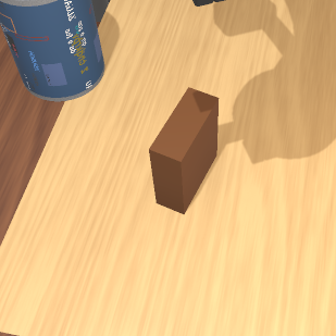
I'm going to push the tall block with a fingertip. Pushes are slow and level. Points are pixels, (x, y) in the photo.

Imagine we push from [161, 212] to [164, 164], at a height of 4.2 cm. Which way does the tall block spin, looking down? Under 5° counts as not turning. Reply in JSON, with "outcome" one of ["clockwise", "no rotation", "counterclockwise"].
{"outcome": "clockwise"}

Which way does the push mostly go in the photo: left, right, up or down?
up
